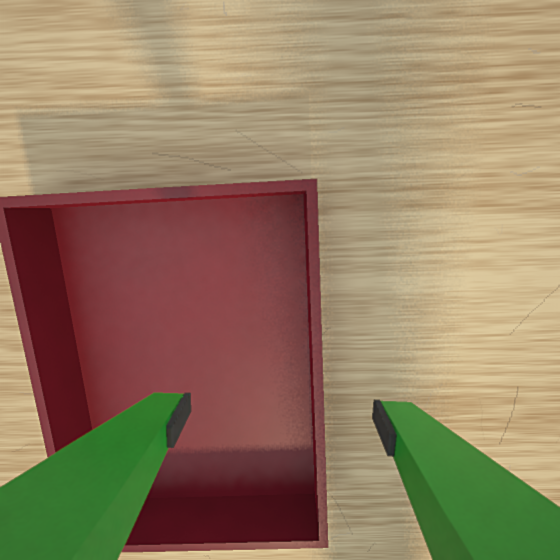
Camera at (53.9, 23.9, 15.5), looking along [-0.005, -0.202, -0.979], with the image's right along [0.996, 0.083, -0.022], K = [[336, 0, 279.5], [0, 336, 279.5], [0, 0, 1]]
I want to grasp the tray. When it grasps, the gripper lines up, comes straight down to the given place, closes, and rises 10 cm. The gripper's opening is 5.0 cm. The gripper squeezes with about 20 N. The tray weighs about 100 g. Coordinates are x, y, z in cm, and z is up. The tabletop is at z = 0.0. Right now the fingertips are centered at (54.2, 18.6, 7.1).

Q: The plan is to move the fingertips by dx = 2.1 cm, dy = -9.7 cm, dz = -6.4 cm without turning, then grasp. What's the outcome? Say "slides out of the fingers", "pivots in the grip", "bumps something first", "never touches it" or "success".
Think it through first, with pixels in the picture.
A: Open fingertips: (260, 504) and (355, 508)
Their height above the table: 0.7 cm
Way in: a finger hits the tray at (253, 549).
Answer: bumps something first
